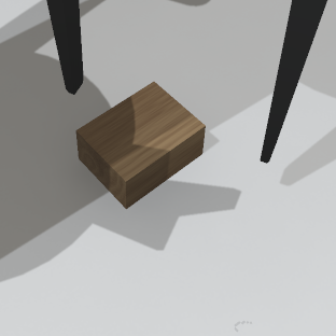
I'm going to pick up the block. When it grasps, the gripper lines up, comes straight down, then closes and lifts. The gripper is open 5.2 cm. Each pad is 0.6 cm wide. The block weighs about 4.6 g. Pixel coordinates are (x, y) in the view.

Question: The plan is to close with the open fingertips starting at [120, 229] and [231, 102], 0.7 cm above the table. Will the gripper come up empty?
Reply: Yes
